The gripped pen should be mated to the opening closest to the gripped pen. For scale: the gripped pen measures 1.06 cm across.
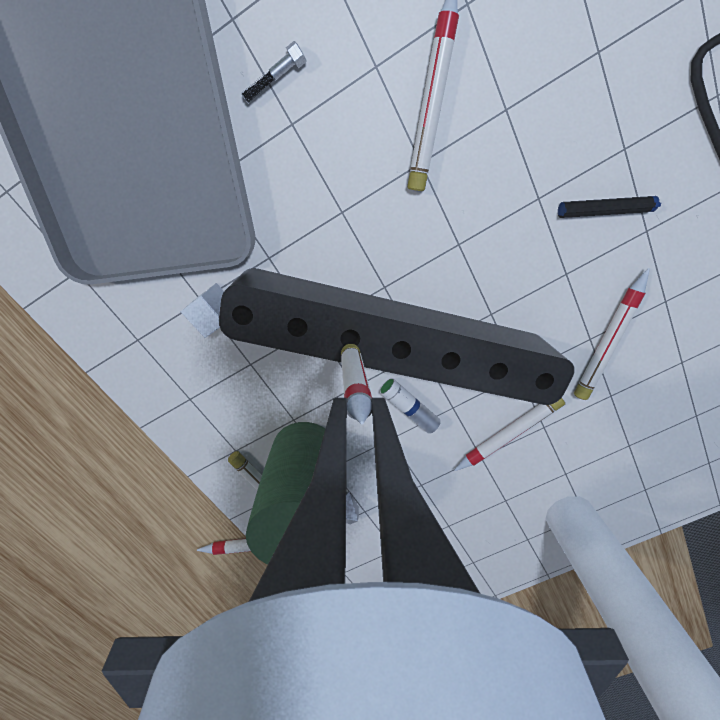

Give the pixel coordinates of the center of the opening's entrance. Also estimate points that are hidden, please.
[350, 338]

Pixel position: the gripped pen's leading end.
[350, 352]

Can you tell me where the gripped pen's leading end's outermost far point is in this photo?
[351, 360]

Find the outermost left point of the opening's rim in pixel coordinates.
[340, 339]

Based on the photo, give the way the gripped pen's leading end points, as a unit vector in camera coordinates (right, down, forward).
[-0.06, -0.25, 0.97]

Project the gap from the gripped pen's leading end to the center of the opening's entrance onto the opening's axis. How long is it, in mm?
11.8 mm

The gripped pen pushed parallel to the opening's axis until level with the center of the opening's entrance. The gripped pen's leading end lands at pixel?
[350, 344]

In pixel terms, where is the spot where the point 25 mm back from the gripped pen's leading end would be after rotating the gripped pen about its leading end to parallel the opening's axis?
[351, 372]

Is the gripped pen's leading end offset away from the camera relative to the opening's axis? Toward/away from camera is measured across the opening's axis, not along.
Yes

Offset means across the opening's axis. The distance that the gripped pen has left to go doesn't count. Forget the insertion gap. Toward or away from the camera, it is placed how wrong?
Too far away from the camera

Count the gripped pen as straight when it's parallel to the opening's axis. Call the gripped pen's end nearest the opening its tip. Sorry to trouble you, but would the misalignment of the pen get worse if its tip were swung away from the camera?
Yes

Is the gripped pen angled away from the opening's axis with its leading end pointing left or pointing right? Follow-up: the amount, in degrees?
Left, 2°

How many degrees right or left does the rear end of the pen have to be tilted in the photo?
2° left.

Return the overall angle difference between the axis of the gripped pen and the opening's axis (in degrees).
10°
